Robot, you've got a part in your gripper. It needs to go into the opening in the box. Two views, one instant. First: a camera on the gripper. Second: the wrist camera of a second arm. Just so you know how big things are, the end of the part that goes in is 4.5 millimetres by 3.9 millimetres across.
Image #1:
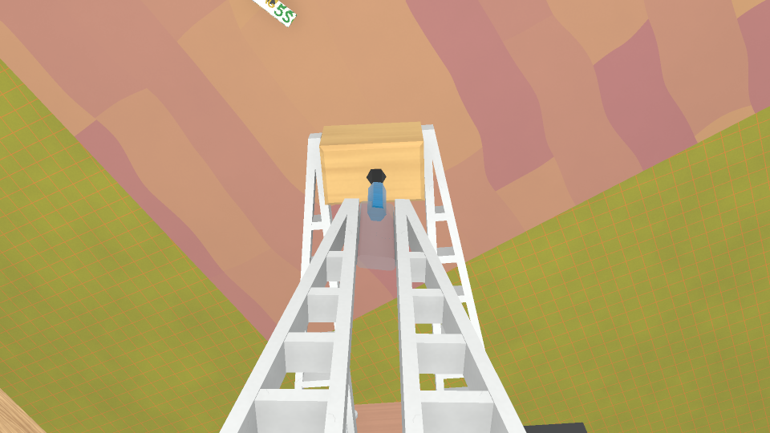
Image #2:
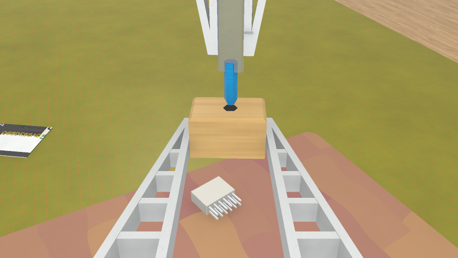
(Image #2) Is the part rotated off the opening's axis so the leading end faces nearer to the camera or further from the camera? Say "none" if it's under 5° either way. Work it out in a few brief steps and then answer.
If it were straight, the part would be seen about 61° from end-on
It's seen about 61° from end-on
Its rear end leans 61 - 61 = 0°
Answer: none

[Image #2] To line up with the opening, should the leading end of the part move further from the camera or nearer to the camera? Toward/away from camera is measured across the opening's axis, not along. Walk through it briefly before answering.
Image #2: leading end at [230, 103], opening at [230, 107]
Image #1: leading end at [377, 186], opening at [376, 177]
Let g be the gap along the axis, d the offset away from image #2's camera, and s the offset to the right in image #2
s ≈ 0.1 mm
In image #2 it looks 1.5 mm out along the axis: 0.87 g + 0.49 d = 1.5
In image #1 it looks 2.3 mm out along the axis: 0.4 g - 0.91 d - 0.08 s = 2.3
Solving: g = 2.5 mm, d = -1.4 mm
Answer: further

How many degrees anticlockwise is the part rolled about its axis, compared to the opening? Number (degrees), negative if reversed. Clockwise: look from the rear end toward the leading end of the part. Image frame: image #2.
-10

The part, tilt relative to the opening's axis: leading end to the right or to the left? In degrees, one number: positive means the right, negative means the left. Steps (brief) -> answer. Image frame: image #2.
Leading end at [230, 103]
30 mm back along its center line: [230, 15]
If it were straight, that would be at [230, 15]
The difference has a component of 0.0 px to the left
At about 3.35 px/mm, that's 0.0 / 3.35 = 0.0 mm
Its rear end leans asin(0.0 / 30) = 0° that way
Answer: 0
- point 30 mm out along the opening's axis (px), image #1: [375, 233]
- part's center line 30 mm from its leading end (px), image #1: [376, 245]
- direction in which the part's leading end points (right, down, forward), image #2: [0.00, 0.84, 0.54]
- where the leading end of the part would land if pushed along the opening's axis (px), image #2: [230, 109]
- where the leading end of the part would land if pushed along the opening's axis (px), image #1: [377, 182]
